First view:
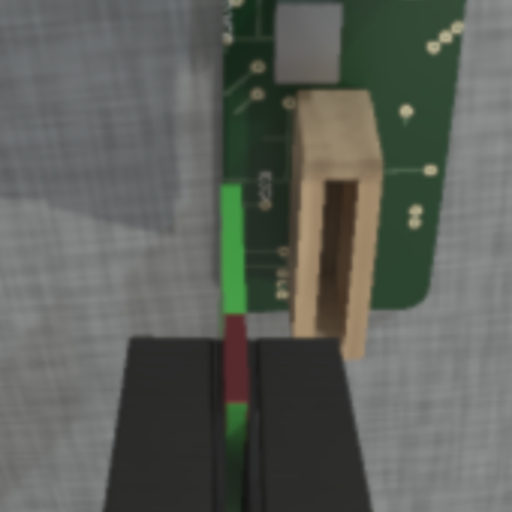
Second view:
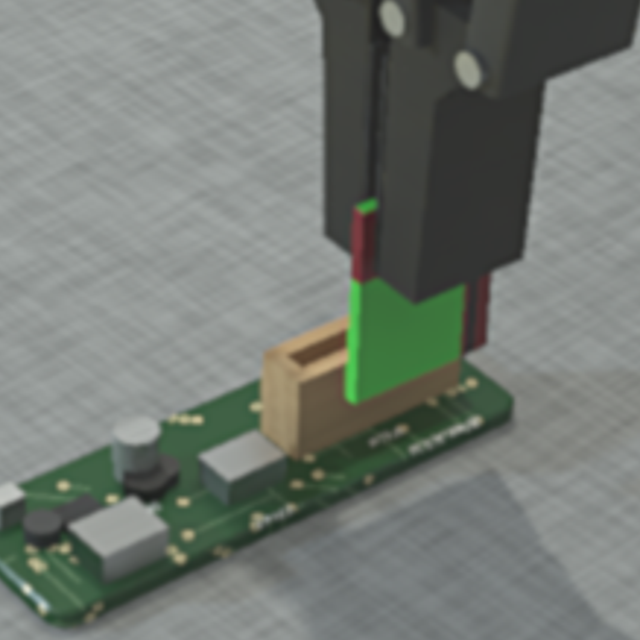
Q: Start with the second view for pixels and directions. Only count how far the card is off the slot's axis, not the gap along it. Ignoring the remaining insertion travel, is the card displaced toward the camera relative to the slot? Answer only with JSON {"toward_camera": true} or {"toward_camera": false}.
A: {"toward_camera": true}

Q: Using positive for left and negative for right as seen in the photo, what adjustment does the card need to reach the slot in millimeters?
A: +8 mm

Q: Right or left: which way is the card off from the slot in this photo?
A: It's off to the right.
